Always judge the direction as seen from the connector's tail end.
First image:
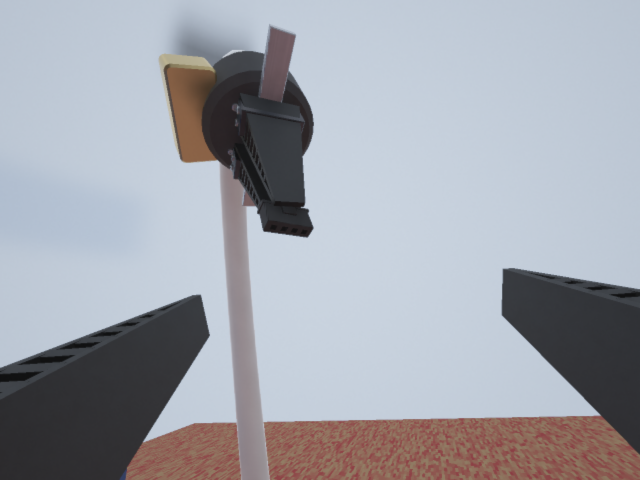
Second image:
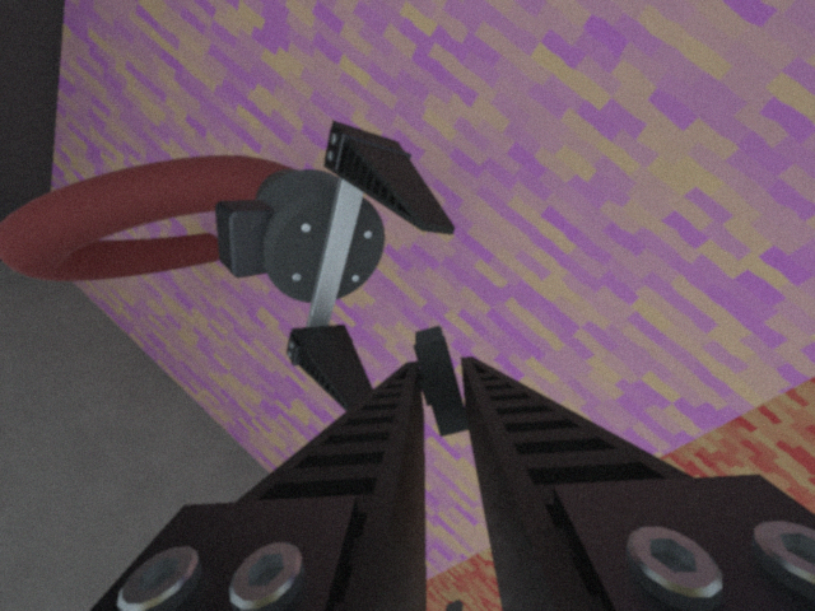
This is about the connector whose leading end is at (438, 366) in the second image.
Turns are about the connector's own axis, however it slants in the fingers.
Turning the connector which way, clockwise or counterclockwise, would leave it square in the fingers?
Clockwise
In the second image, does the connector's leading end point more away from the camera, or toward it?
Away
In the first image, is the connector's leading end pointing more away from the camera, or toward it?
Toward
